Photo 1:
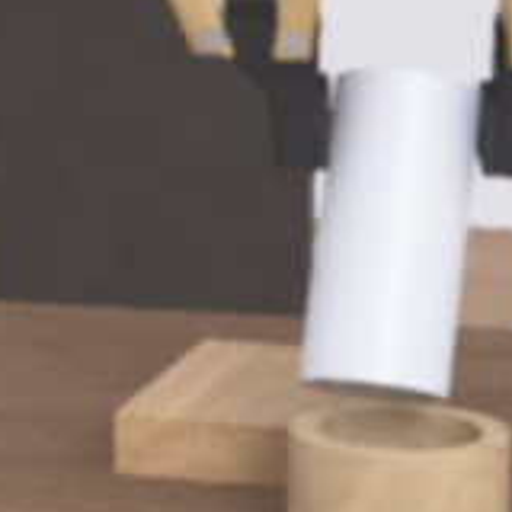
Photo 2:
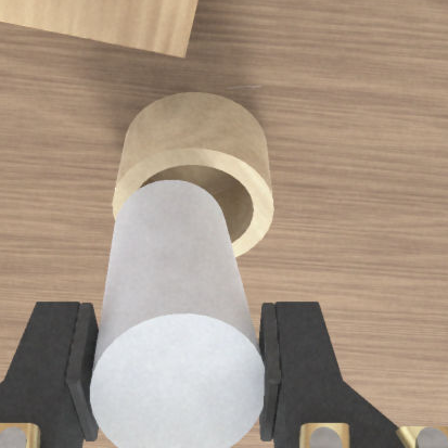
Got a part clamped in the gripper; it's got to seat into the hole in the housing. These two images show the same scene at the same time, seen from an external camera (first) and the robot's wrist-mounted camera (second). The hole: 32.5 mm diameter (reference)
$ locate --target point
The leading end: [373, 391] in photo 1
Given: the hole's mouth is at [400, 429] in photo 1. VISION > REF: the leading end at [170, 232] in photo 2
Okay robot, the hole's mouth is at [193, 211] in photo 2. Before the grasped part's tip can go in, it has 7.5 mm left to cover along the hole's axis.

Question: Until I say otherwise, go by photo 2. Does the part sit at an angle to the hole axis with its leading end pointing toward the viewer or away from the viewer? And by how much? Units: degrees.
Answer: 21° away
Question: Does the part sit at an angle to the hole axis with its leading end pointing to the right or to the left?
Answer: Left
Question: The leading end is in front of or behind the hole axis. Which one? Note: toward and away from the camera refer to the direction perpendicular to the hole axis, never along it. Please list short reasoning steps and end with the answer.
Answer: Photo 2: leading end at [170, 232], hole at [193, 211]
Photo 1: leading end at [373, 391], hole at [400, 429]
Let g be the gap along the axis, d the offset away from photo 2's camera, and s the offset to the right in photo 2
s ≈ -5.6 mm
In photo 2 it looks 5.6 mm out along the axis: 0.7 g + 0.72 d + 0.02 s = 5.6
In photo 1 it looks 7.1 mm out along the axis: 0.97 g - 0.24 d - 0.01 s = 7.1
Solving: g = 7.4 mm, d = 0.7 mm
So: Behind
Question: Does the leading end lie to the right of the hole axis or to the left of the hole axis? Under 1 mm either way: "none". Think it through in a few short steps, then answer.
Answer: Leading end at [170, 232], hole at [193, 211]
Gap along the axis ≈ 7.5 mm
Pushed straight in, it lands at [172, 211]
Its miss has a component of 20.9 px to the left
Scale that way ≈ 3.73 px/mm
Offset = 20.9 / 3.73 = 5.6 mm
So: Left
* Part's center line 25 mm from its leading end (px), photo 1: [388, 265]
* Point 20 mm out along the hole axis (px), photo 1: [404, 329]
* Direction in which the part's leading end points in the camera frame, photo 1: [-0.11, 0.99, -0.05]
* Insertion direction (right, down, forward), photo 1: [-0.05, 0.95, 0.31]
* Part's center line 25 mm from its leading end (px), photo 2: [173, 281]
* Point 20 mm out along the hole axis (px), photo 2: [190, 269]
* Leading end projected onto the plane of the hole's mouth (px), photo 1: [372, 428]
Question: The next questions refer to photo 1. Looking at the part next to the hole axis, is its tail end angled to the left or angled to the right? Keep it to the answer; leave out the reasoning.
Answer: Right
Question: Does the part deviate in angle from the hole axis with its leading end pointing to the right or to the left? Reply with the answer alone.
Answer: Left
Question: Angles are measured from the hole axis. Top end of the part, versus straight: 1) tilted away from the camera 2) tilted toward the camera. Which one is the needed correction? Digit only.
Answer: 2
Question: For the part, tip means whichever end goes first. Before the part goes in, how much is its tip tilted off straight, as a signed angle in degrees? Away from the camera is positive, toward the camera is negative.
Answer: -21°
